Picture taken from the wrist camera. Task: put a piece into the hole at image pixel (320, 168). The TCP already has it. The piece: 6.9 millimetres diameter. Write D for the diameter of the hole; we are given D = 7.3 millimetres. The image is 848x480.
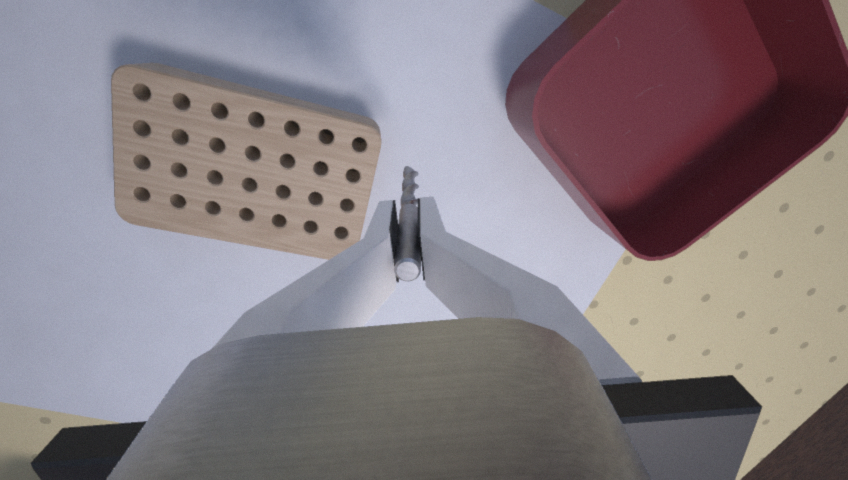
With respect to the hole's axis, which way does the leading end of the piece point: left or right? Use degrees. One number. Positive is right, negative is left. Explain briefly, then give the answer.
Leading end at x=410, y=171
50 mm back along its center line: x=409, y=213
If it were straight, that would be at x=423, y=211
The difference has a component of 13.8 px left
At about 2.93 px/mm, that's 13.8 / 2.93 = 4.7 mm
Its back end leans asin(4.7 / 50) = 5° that way, so its leading end points right
=> +5

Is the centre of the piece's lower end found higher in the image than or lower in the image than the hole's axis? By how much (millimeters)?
4.0 mm higher

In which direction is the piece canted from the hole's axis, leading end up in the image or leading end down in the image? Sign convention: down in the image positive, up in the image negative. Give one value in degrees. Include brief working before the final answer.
Leading end at x=410, y=171
50 mm back along its center line: x=409, y=213
If it were straight, that would be at x=423, y=211
The difference has a component of 2.0 px down in the image
At about 2.75 px/mm, that's 2.0 / 2.75 = 0.7 mm
Its back end leans asin(0.7 / 50) = 1° that way, so its leading end points up in the image
=> -1

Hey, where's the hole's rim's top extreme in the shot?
x=319, y=161

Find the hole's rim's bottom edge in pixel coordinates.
x=321, y=176

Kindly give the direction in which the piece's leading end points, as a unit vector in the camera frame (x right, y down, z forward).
[-0.02, -0.44, 0.90]

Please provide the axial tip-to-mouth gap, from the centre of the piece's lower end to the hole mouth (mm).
23.9

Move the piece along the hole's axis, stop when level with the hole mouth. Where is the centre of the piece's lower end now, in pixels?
x=406, y=158

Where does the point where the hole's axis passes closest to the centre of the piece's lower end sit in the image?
x=314, y=183
